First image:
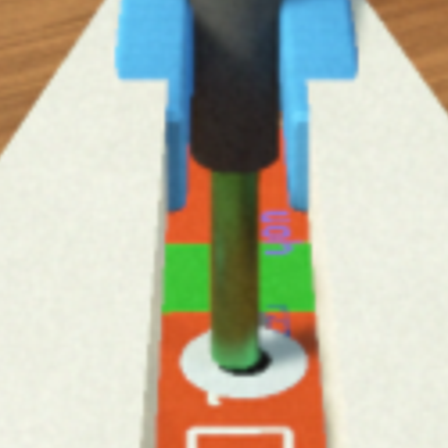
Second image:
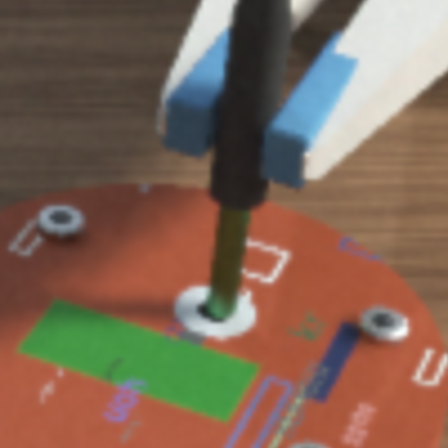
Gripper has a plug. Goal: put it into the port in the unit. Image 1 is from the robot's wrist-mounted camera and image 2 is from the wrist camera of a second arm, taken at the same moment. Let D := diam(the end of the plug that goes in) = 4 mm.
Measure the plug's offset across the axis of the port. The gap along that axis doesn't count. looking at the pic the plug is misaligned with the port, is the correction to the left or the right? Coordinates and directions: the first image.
to the right

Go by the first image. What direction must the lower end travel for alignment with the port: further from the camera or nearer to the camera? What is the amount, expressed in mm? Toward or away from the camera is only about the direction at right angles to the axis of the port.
0 mm

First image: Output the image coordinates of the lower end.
(235, 360)

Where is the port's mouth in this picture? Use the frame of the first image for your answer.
(244, 361)

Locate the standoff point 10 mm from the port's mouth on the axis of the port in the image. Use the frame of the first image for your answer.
(244, 247)

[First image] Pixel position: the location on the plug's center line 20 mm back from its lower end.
(235, 129)

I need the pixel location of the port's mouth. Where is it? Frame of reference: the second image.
(215, 311)

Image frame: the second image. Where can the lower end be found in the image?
(220, 311)

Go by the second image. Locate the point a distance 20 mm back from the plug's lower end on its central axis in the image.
(239, 180)

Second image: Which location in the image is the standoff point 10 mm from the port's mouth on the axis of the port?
(223, 247)

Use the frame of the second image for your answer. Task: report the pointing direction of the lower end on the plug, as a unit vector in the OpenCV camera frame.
[-0.12, 0.81, 0.58]

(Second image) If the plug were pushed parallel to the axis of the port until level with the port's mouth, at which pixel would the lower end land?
(220, 312)

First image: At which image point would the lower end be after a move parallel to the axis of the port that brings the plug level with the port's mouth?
(235, 362)

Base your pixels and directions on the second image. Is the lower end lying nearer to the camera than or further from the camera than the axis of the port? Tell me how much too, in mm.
0 mm
